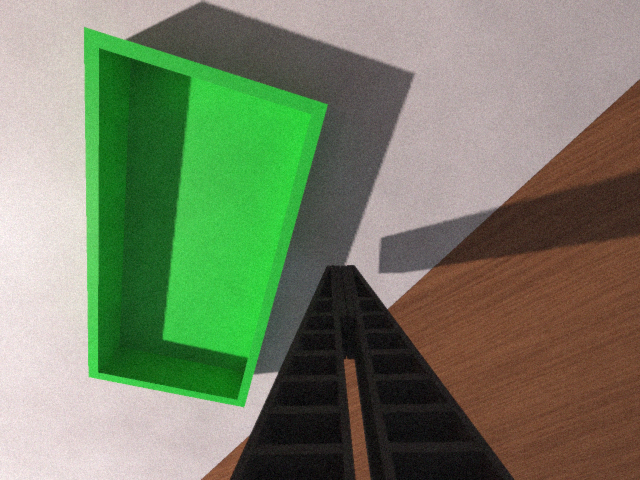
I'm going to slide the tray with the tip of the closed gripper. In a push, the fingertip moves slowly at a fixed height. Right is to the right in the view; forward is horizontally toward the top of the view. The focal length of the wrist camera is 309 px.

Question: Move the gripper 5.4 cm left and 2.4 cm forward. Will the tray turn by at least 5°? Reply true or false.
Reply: true

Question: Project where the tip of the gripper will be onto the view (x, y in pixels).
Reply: (191, 226)

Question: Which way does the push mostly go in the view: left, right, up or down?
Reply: left

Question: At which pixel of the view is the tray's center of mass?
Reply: (197, 251)

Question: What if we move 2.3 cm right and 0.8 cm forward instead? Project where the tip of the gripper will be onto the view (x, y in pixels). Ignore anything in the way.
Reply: (401, 265)
